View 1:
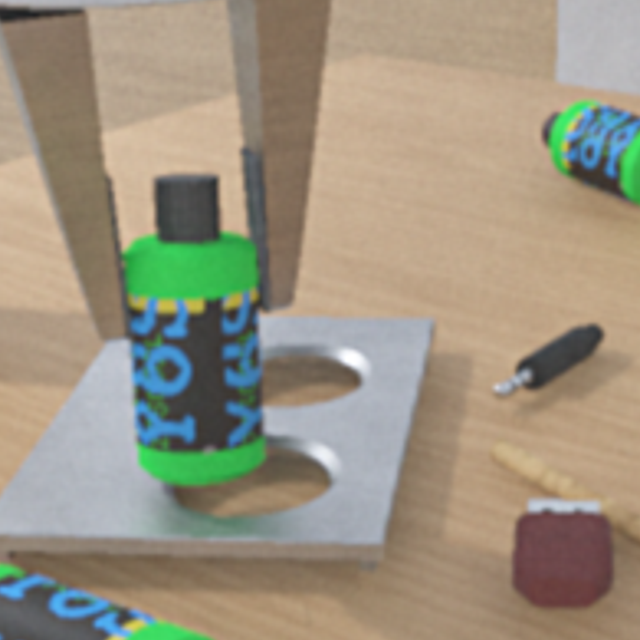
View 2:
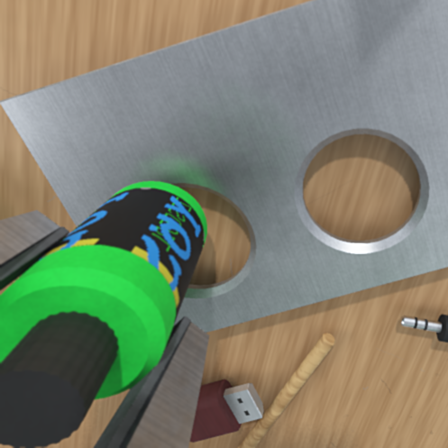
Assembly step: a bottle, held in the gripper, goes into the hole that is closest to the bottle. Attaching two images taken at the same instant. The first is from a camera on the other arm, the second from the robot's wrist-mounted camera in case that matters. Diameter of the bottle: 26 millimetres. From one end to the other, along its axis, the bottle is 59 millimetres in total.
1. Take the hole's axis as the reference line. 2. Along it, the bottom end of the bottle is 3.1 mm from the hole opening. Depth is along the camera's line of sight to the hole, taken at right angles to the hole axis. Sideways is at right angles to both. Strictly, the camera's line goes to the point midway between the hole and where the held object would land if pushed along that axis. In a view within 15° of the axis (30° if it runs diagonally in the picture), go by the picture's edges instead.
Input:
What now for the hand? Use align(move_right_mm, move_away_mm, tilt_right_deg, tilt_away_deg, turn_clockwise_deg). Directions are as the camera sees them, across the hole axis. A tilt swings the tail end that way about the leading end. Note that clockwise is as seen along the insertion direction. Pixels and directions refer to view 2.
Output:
align(9.9, 1.7, -5, 8, 0)
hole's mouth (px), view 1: [251, 473]
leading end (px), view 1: [202, 467]
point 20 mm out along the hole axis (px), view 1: [243, 385]
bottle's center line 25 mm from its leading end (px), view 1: [195, 348]
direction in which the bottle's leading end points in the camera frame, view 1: [0.02, 0.95, 0.32]
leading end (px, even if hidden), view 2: [157, 224]
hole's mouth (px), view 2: [189, 244]
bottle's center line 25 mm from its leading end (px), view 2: [124, 273]
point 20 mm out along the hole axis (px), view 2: [159, 286]
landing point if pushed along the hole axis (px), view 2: [162, 219]
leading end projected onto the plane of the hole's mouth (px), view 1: [203, 481]
